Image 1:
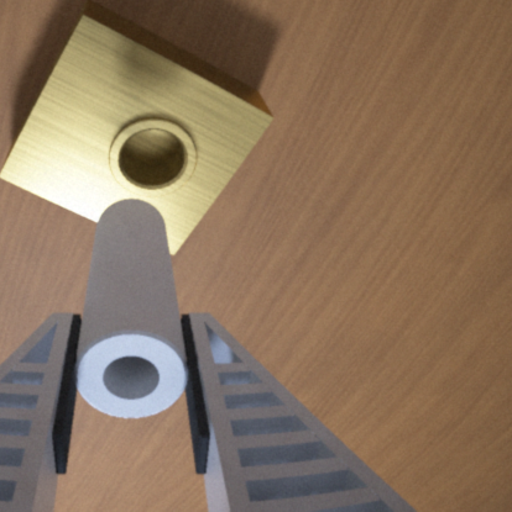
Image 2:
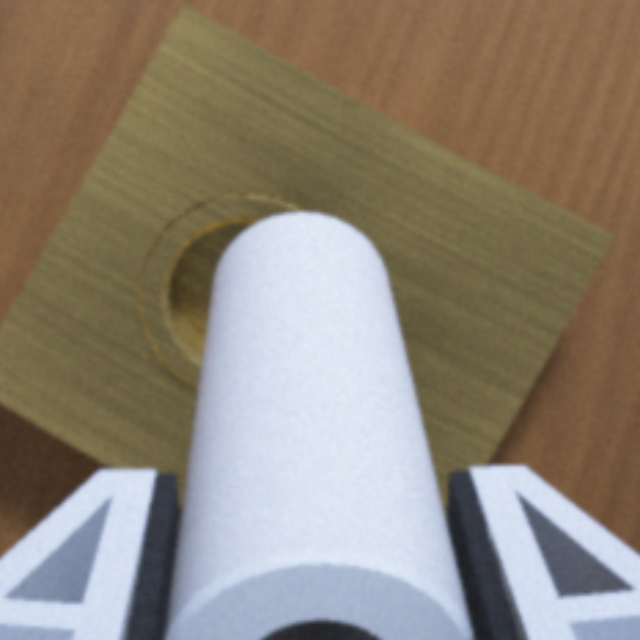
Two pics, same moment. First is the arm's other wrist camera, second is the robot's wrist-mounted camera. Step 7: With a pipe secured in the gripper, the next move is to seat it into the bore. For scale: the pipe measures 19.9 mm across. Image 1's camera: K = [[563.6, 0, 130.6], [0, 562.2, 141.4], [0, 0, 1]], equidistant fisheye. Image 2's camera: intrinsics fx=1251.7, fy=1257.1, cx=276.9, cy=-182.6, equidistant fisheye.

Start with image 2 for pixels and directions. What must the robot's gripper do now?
Tilt the pipe's tail end 13° up in the image, pivoting on its leading end. Move the pipe 7.6 mm left and 5.2 mm down in the image. Then guide it straight in.
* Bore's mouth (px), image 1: (153, 160)
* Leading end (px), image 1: (131, 231)
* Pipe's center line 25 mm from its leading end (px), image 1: (131, 270)
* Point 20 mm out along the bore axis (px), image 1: (156, 192)
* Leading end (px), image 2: (300, 295)
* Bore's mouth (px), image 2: (243, 298)
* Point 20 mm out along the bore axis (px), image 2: (237, 322)
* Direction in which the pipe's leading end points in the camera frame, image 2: [0.00, 0.00, 1.00]
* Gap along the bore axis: 32.5 mm
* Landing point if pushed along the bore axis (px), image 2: (299, 262)
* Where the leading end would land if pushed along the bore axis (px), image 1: (130, 173)
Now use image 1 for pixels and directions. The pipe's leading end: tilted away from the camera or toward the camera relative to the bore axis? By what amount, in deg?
13° away
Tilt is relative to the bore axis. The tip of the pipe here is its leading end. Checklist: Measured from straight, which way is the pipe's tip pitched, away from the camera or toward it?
The tip is pitched 13° away from the camera.
